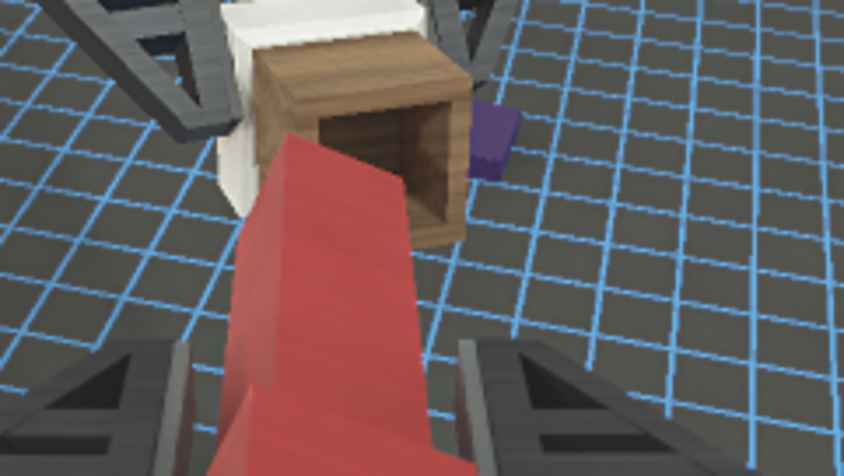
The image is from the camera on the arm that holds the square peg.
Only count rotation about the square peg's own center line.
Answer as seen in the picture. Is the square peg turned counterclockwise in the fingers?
No
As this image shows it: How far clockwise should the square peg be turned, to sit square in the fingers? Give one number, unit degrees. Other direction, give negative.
-24
